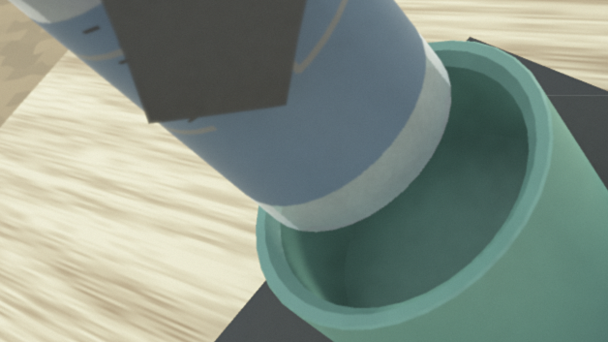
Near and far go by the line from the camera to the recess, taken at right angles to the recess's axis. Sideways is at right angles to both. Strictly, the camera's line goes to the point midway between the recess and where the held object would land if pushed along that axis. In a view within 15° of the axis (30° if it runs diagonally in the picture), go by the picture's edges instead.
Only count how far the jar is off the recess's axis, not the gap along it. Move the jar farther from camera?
No
